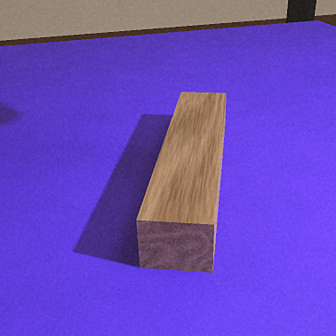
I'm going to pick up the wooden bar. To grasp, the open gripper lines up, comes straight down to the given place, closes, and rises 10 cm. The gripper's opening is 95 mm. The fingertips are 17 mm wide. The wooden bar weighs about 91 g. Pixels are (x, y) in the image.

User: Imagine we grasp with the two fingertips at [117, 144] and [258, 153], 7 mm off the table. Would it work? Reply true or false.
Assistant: true
